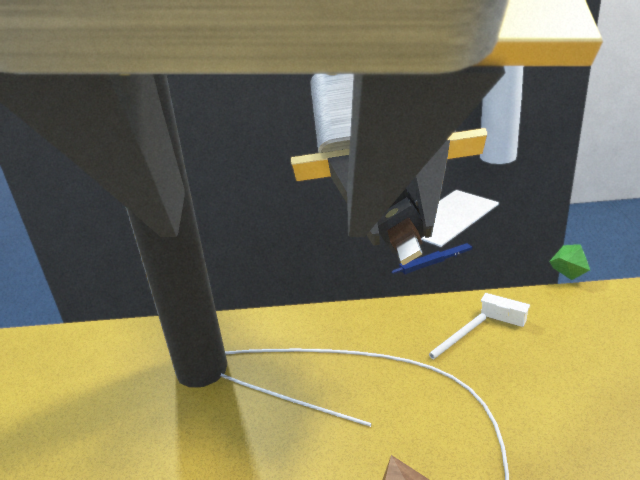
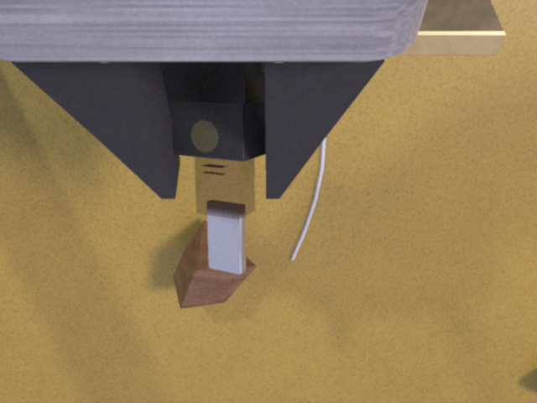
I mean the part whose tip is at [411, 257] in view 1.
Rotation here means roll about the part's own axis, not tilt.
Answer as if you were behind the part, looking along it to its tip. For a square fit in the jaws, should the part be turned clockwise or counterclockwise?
Counterclockwise
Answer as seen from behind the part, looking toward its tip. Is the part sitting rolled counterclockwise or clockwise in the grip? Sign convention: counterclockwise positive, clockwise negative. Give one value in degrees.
-26
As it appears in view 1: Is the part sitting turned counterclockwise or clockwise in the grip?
Counterclockwise
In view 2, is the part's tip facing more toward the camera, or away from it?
Away
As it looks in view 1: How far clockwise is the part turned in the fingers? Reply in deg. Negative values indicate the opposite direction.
-26
